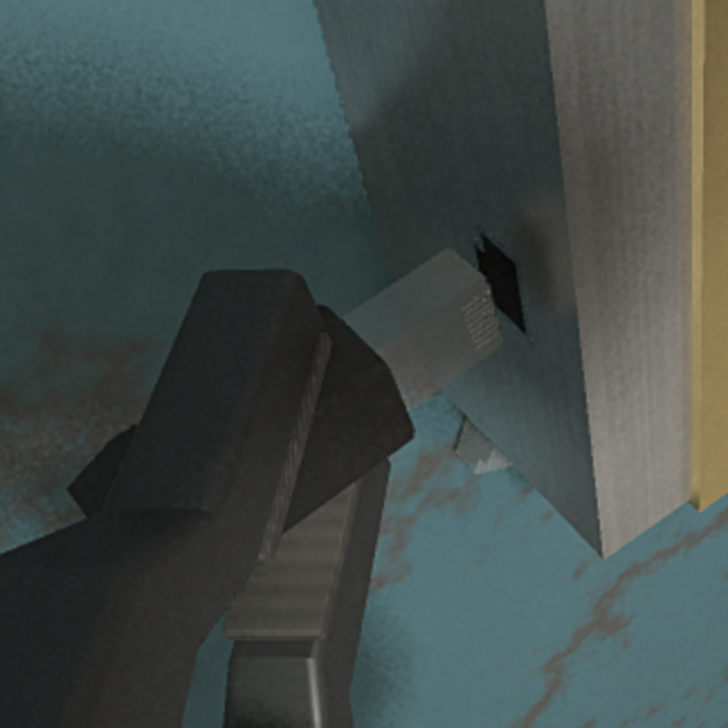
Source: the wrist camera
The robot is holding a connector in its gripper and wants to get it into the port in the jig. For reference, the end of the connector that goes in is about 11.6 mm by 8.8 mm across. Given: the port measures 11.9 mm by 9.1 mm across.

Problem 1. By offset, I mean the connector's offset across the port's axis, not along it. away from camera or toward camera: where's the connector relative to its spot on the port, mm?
toward camera, 1.7 mm
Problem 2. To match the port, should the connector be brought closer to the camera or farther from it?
Farther
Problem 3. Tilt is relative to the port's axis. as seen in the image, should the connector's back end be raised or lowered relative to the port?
it should be raised.
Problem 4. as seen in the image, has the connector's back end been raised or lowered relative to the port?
it's been lowered.
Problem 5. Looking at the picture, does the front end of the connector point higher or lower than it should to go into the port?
higher
